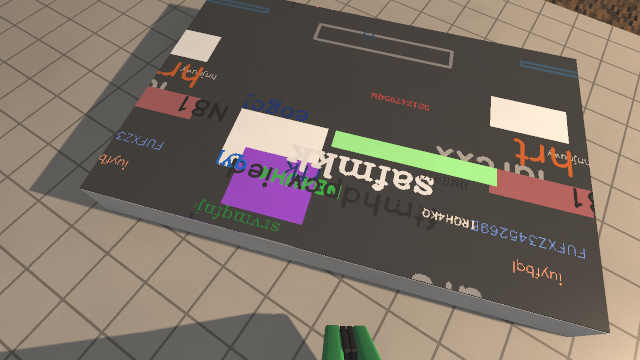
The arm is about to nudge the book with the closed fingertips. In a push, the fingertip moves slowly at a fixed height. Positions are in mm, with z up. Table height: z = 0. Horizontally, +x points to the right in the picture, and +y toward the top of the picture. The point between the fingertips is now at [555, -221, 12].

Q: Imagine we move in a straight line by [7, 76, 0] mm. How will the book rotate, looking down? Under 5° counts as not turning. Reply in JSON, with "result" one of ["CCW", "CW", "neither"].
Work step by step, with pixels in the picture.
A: The push goes from [344, 357] to [356, 153].
In the picture, it goes mostly up.
The center of mass is at [358, 128].
The push's line passes through the center of mass.
Pushing up, through the center of mass, slides it with almost no turn.
Answer: {"result": "neither"}

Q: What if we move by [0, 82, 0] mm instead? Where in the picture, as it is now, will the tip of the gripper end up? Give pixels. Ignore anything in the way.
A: [338, 141]

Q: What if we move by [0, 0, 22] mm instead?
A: [352, 357]

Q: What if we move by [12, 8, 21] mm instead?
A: [397, 324]
